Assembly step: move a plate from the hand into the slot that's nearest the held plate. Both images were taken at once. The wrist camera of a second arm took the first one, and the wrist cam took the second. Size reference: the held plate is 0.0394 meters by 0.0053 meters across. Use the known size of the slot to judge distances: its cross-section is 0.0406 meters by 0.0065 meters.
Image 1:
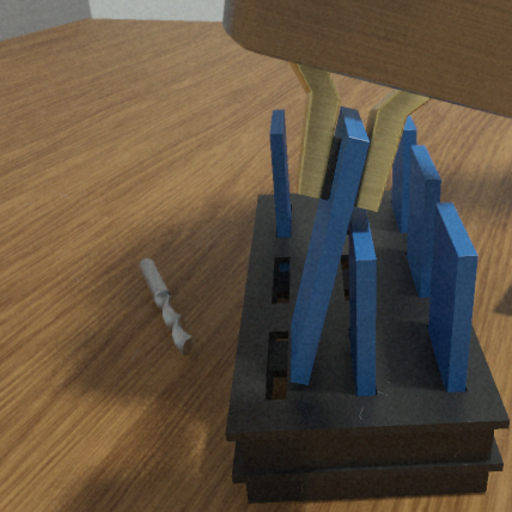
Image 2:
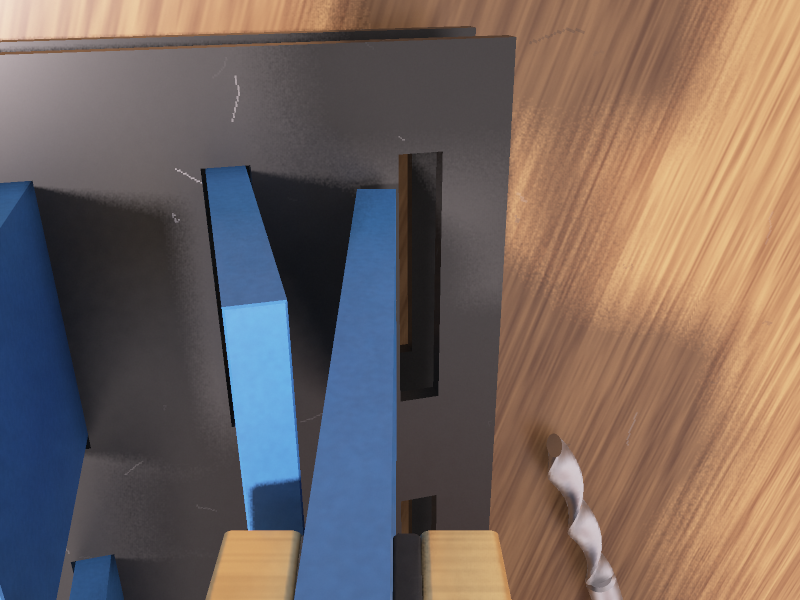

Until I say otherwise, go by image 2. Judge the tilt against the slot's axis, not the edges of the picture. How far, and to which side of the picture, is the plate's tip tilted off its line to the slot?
15° to the right

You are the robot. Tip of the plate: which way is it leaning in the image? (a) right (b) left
a

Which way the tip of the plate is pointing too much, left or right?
It points too much to the right.

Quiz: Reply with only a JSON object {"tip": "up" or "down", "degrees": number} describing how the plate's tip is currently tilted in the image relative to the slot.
{"tip": "up", "degrees": 3}

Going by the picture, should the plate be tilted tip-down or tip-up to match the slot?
tip-down

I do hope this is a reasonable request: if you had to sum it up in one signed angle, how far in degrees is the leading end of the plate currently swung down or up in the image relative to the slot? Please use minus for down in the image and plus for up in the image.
+3°

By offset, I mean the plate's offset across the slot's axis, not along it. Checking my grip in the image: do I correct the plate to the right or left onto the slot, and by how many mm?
Right, 7 mm

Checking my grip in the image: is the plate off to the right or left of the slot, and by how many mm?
Left, 7 mm

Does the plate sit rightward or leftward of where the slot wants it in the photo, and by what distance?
Leftward, 7 mm

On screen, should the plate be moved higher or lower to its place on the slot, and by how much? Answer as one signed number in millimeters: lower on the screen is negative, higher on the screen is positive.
+3 mm

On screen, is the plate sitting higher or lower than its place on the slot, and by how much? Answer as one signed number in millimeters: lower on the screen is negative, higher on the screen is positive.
-3 mm
